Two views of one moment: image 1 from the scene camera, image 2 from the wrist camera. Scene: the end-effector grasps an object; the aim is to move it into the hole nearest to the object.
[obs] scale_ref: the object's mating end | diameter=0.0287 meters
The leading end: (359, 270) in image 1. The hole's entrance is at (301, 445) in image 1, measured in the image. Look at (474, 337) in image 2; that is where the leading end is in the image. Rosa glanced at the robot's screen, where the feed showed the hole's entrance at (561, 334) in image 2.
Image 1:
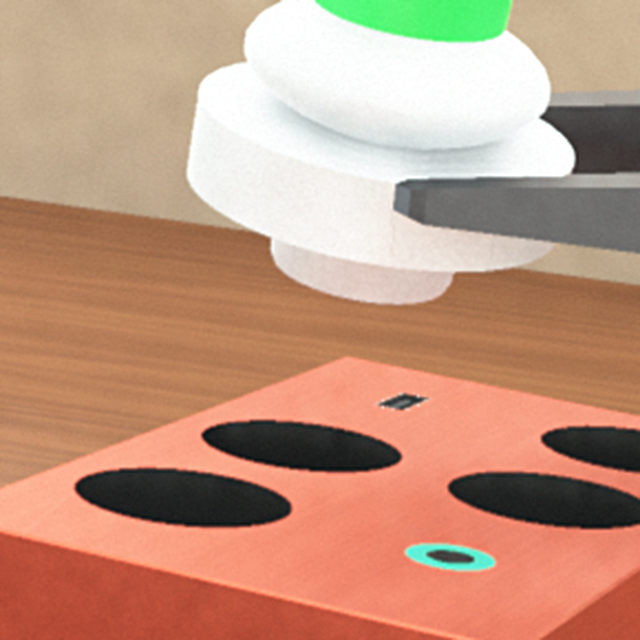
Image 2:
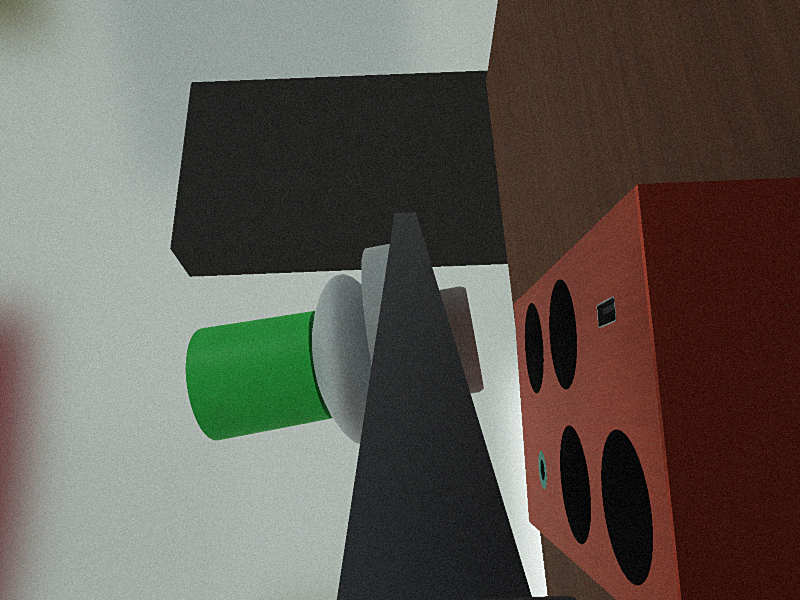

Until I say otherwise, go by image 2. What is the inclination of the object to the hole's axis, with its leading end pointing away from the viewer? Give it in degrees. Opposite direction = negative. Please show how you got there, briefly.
If it were straight, the object would be seen about 84° from end-on
It's seen about 90° from end-on
Its back end leans 90 - 84 = 6° away from the viewer, so its leading end points toward the viewer
=> -6
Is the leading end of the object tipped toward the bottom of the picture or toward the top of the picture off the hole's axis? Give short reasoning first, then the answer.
Leading end at (474, 337)
50 mm back along its center line: (294, 369)
If it were straight, that would be at (288, 345)
The difference has a component of 24.4 px toward the bottom of the picture
At about 3.7 px/mm, that's 24.4 / 3.7 = 6.6 mm
Its back end leans asin(6.6 / 50) = 8° that way, so its leading end points toward the top of the picture
=> Up
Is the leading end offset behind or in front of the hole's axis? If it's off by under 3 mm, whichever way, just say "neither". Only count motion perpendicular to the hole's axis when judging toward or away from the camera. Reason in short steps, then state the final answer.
Image 2: leading end at (474, 337), hole at (561, 334)
Image 1: leading end at (359, 270), hole at (301, 445)
Let g be the gap along the axis, d the offset away from image 2's camera, and s the offset downward in image 2
s ≈ 0.1 mm
In image 2 it looks 22.7 mm out along the axis: 0.97 g + 0.24 d = 22.7
In image 1 it looks 6.0 mm across the axis (right is positive): -0.48 d + 0.88 s = 6.0
Solving: g = 26.4 mm, d = -12.3 mm
=> In front
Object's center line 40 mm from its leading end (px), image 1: (406, 21)
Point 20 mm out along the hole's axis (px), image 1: (315, 319)
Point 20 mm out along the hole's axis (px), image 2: (492, 336)
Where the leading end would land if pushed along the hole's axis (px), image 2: (573, 334)
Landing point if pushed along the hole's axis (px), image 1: (341, 433)
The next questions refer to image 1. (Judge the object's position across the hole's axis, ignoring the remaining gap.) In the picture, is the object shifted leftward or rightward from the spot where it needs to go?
It's shifted rightward.
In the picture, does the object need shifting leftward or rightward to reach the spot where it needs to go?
It needs shifting leftward.
